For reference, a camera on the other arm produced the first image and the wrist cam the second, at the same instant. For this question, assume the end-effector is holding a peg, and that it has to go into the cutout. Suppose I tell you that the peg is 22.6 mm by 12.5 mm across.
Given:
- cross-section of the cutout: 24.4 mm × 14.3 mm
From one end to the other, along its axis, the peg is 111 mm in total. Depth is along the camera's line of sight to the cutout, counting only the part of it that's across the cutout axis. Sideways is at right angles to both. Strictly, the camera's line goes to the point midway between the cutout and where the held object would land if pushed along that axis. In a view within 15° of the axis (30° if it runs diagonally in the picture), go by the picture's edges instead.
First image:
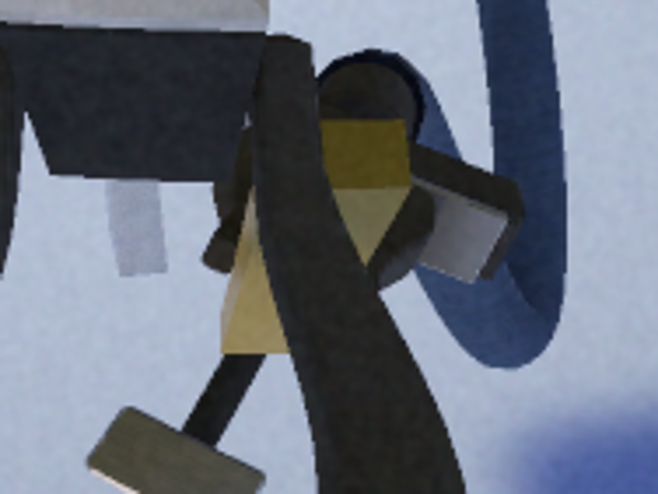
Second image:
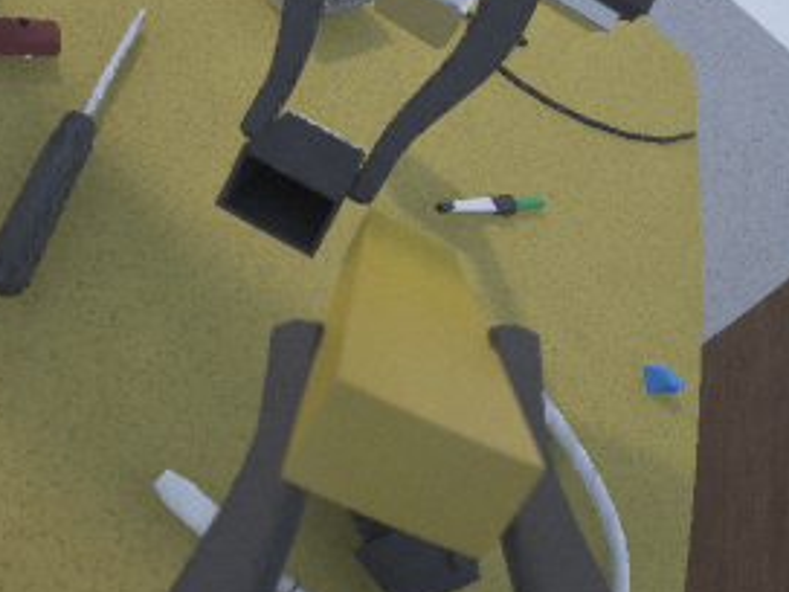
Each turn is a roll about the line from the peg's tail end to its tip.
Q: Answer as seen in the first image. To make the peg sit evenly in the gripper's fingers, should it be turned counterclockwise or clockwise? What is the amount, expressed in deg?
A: 26° clockwise
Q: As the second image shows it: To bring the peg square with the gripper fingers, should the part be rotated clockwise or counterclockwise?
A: Counterclockwise
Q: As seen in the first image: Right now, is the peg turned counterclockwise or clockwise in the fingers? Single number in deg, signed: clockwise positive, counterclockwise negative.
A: -26
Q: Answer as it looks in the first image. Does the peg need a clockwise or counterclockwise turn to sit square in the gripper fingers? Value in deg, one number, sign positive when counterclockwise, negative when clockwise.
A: -26
